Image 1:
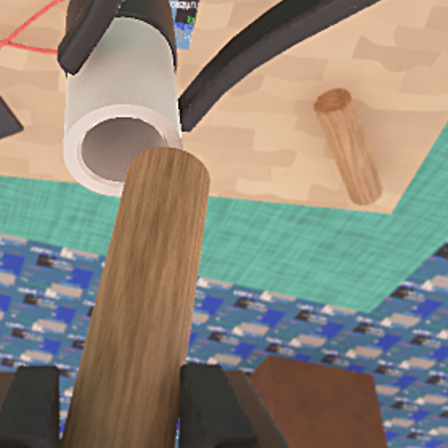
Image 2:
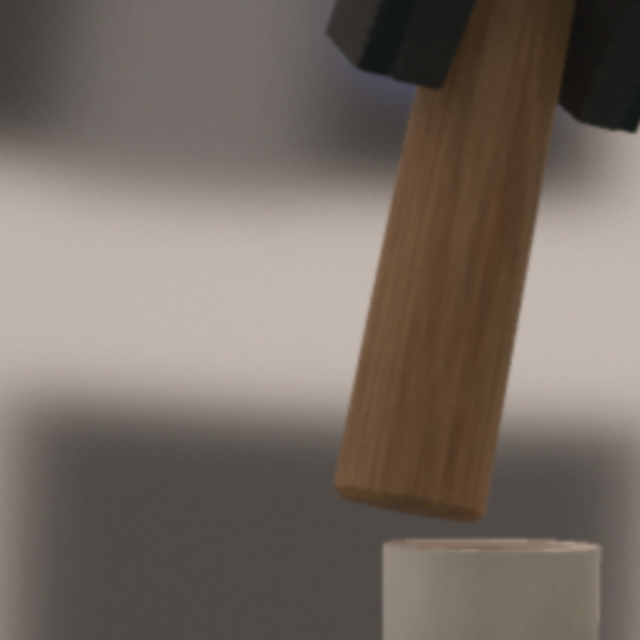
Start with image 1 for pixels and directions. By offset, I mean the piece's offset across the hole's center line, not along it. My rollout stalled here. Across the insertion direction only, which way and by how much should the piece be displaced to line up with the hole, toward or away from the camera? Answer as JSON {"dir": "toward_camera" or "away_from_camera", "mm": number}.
{"dir": "toward_camera", "mm": 5}
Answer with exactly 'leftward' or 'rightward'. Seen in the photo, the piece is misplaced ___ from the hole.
rightward
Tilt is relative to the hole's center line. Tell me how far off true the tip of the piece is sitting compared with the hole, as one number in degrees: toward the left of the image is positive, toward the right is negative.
-11°
